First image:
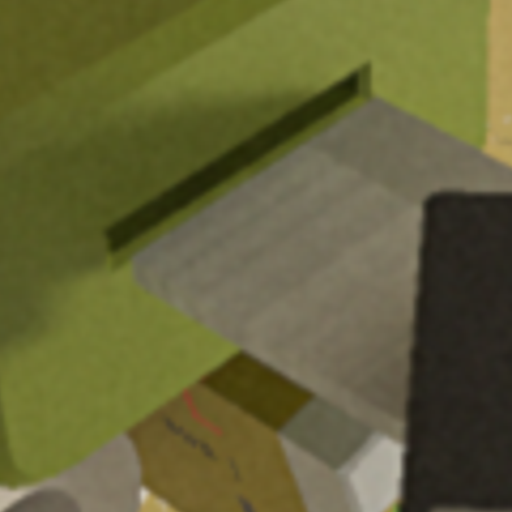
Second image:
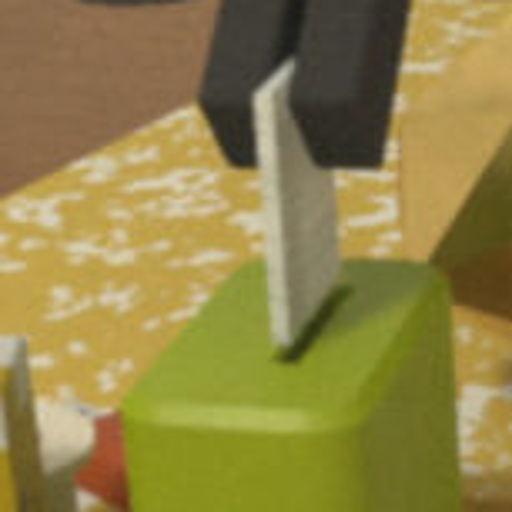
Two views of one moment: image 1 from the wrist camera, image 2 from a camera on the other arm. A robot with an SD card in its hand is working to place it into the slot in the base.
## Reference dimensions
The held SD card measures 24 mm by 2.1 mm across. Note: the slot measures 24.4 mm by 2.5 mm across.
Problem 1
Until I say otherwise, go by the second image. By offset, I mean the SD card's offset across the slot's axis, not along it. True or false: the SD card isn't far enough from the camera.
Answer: False
